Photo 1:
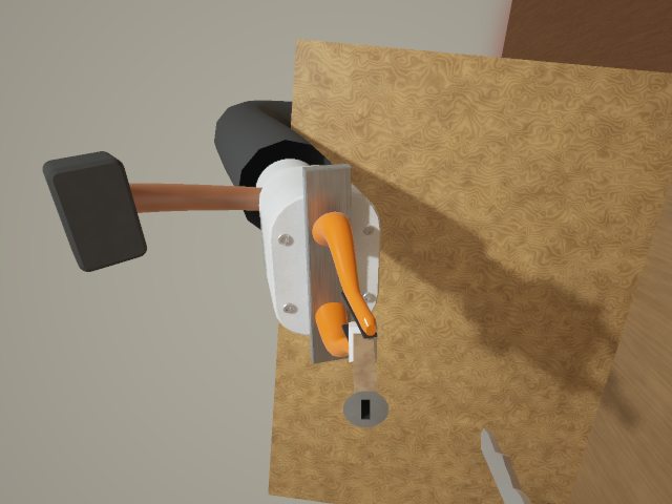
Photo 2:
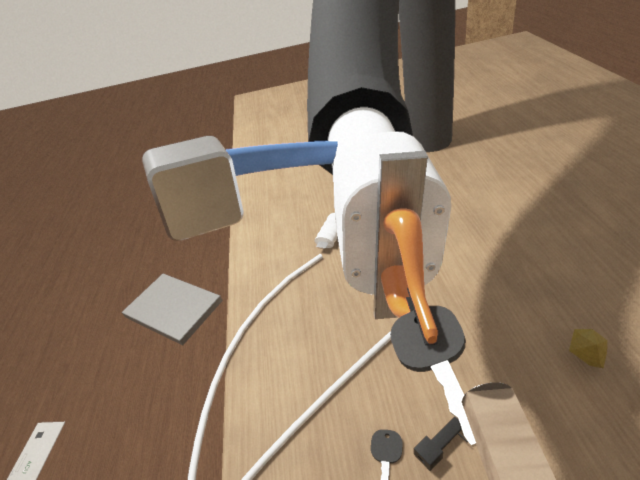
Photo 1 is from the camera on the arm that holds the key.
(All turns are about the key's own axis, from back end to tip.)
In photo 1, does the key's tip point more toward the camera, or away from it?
Away
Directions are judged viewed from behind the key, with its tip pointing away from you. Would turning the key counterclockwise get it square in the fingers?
Yes
